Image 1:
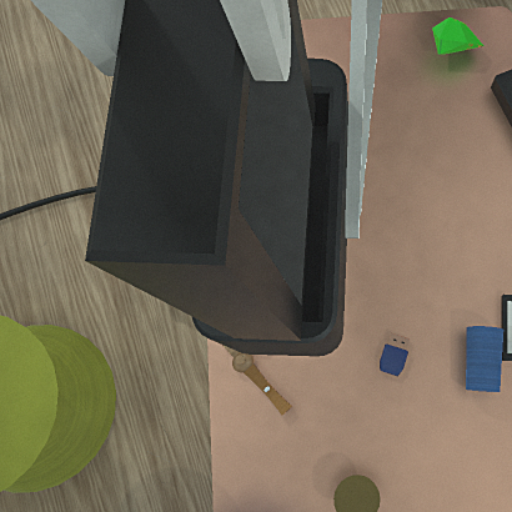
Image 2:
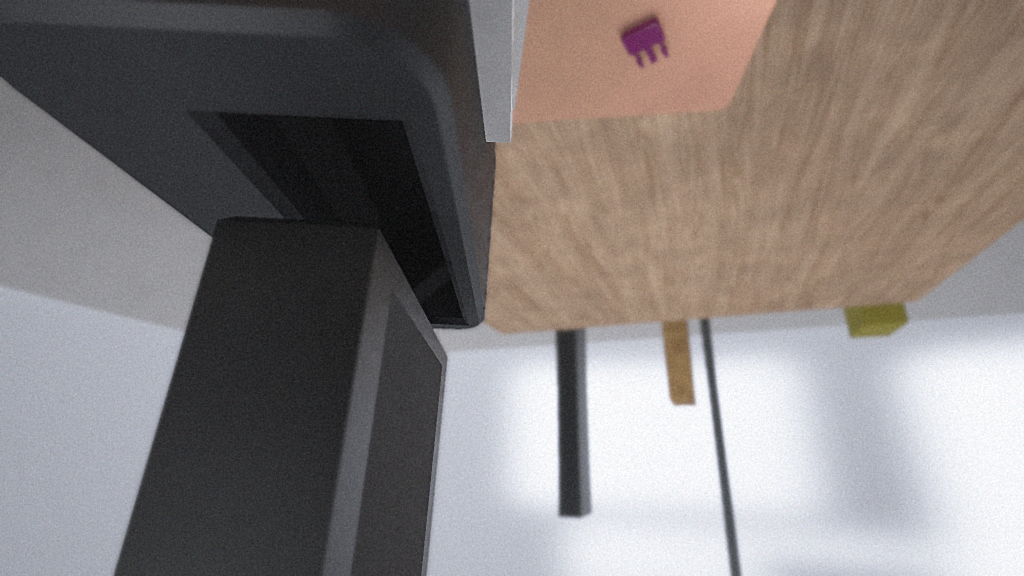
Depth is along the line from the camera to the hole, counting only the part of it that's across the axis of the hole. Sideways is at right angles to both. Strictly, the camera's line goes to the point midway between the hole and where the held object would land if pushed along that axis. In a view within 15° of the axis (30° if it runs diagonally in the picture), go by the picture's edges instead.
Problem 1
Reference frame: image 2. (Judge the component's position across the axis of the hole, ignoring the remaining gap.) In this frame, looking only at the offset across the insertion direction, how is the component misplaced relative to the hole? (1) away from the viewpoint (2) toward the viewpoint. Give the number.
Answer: 1
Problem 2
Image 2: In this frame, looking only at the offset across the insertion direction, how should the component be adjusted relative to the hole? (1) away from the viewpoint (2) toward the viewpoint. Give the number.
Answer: 2
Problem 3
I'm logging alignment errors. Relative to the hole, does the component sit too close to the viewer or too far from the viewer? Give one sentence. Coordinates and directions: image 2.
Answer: It sits too far from the viewer.
